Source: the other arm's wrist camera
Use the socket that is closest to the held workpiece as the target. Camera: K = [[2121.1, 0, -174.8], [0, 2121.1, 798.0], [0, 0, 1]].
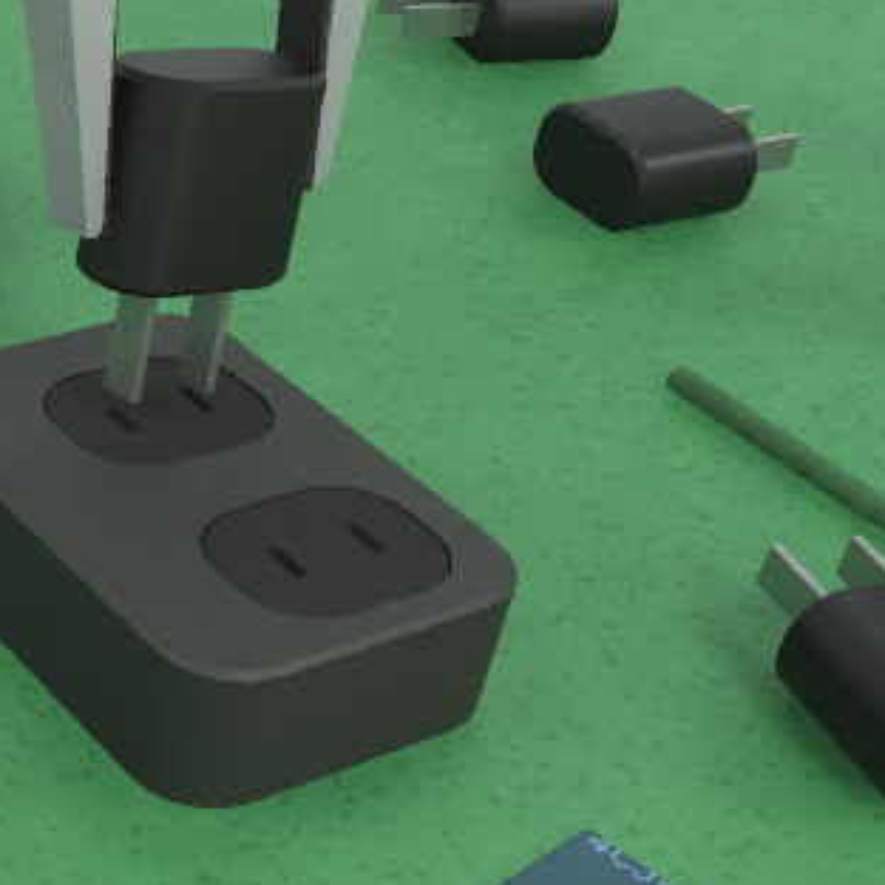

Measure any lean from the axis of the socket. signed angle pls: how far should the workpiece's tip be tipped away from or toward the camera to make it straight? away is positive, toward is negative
+10°
